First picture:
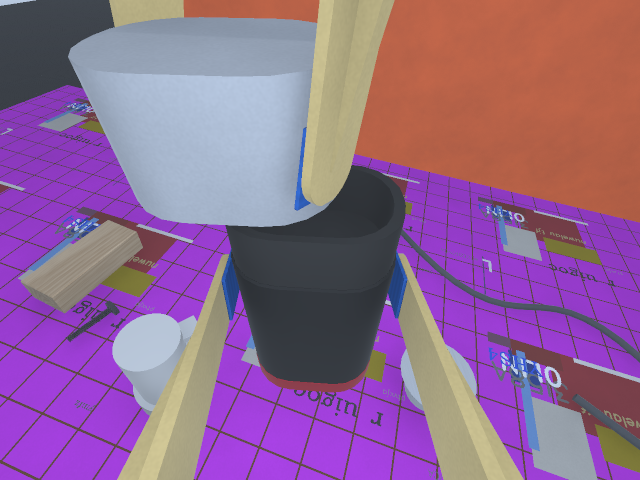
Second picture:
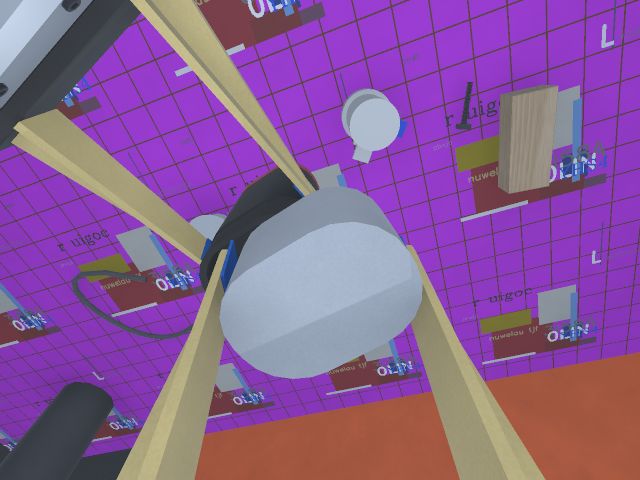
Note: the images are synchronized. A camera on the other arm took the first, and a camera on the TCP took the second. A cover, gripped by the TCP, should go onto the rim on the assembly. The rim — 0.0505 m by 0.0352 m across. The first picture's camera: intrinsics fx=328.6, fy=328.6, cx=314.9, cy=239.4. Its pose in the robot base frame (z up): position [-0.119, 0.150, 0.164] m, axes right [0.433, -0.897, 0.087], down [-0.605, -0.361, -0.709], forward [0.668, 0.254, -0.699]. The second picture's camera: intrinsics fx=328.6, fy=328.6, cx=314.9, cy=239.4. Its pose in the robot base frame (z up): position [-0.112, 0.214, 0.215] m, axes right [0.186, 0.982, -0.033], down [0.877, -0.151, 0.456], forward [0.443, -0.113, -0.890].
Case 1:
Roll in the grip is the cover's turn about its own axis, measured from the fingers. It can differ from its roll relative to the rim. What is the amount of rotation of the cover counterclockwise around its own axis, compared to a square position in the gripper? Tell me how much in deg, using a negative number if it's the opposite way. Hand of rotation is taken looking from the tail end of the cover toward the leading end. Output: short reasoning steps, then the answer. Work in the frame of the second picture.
Across its leading end, its midline runs from (254,289) to (383,213)
Square in the fingers, that would run from (239,255) to (392,251)
So it's rolled about 32° counterclockwise
So: 32

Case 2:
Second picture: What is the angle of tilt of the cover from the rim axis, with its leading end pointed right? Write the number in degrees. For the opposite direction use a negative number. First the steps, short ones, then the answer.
Leading end at (316,253)
30 mm back along its center line: (319,299)
If it were straight, that would be at (319,299)
The difference has a component of 0.0 px right
At about 3.49 px/mm, that's 0.0 / 3.49 = 0.0 mm
Its tail end leans asin(0.0 / 30) = 0° that way
So: 0

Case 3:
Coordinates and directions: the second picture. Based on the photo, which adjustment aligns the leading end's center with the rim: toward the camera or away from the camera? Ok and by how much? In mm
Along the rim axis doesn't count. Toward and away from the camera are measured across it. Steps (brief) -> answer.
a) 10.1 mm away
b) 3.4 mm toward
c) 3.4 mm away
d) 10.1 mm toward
The second picture: leading end at (316,253), rim at (263,268)
The first picture: leading end at (241,177), rim at (313,197)
Let g be the gap along the axis, d the offset away from the second picture's camera, and s the offset to the right in the second picture
s ≈ 19.3 mm
In the second picture it looks -9.8 mm out along the axis: 0.49 g + 0.86 d - 0.13 s = -9.8
In the first picture it looks 5.8 mm out along the axis: 0.79 g + 0.45 d + 0.42 s = 5.8
Solving: g = 2.8 mm, d = -10.1 mm
So: a

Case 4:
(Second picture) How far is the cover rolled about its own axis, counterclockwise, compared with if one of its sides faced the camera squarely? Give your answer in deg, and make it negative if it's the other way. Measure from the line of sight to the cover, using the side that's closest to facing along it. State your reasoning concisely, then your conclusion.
Across its leading end, its midline runs from (254,289) to (383,213)
Square to the camera, that would run from (240,258) to (392,247)
So it's rolled about 29° counterclockwise
So: 29

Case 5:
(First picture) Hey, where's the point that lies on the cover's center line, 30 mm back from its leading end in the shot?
(219,63)

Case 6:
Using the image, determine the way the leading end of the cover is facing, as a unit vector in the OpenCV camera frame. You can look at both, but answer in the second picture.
[-0.03, -0.40, 0.92]

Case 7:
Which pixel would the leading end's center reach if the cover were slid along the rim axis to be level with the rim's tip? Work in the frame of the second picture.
(316,250)

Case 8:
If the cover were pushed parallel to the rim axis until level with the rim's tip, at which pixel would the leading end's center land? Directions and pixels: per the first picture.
(242,184)
